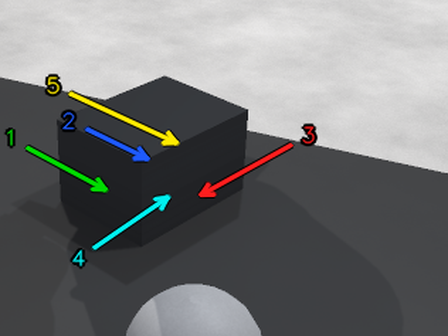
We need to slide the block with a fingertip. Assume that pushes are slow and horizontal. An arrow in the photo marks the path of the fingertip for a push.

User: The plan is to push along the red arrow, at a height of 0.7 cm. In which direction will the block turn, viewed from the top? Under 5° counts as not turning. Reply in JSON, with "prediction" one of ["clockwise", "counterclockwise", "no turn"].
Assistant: {"prediction": "clockwise"}
